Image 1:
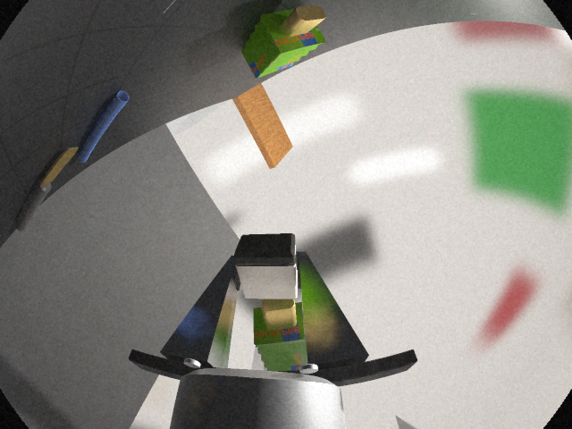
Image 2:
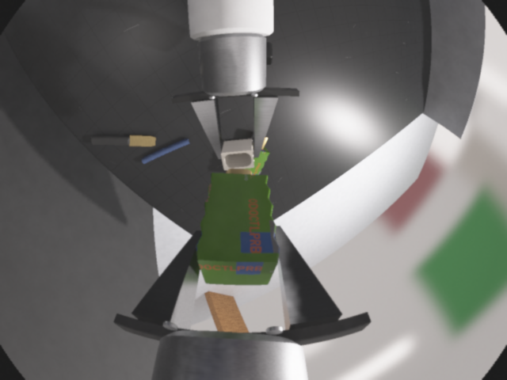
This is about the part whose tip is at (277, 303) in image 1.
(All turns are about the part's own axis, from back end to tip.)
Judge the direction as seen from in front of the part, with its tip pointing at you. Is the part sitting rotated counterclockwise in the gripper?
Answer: Yes
